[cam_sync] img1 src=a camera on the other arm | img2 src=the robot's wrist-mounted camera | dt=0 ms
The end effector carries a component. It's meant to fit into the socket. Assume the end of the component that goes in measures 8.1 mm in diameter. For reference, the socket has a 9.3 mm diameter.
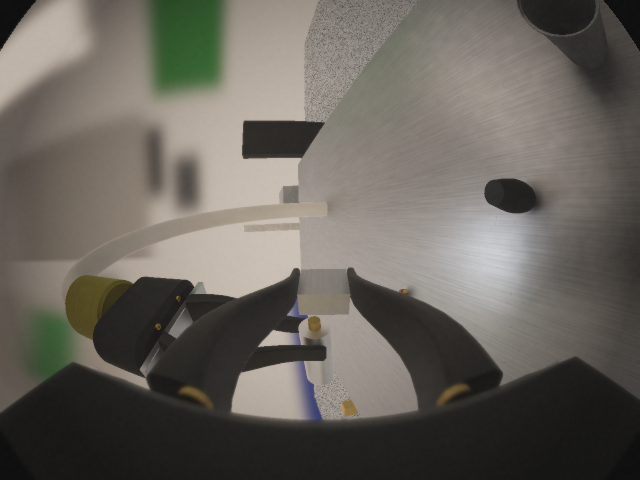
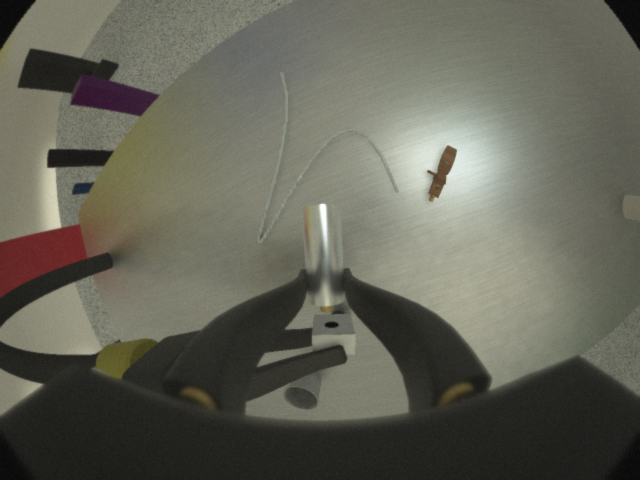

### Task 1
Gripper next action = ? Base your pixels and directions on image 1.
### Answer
Swing the component's back end 3° to the left and 2° away from the viewer, pivoting on its tip. Move the component 3.9 mm to the right and 2.7 mm away from the viewer. Then slide it straight in.
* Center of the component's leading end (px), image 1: [313, 319]
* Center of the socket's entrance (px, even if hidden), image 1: [319, 302]
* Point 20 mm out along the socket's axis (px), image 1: [320, 325]
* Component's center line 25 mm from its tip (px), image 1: [316, 345]
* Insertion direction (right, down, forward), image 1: [-0.02, -0.91, -0.41]
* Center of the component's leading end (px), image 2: [327, 310]
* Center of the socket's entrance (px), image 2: [331, 324]
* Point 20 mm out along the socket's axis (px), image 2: [331, 295]
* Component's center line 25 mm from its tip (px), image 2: [324, 269]
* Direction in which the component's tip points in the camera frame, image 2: [0.06, 1.00, 0.06]
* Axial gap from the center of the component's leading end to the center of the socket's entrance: 12.2 mm
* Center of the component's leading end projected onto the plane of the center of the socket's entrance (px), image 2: [327, 327]
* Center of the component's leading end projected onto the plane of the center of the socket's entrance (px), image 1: [313, 305]
